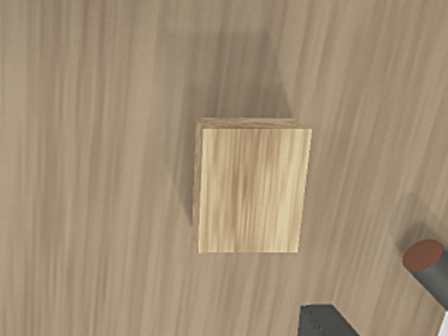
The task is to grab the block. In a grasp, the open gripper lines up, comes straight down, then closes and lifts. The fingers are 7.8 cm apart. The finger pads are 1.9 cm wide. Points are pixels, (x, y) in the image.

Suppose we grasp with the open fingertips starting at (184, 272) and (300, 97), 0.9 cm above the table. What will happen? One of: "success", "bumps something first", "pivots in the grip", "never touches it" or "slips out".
success
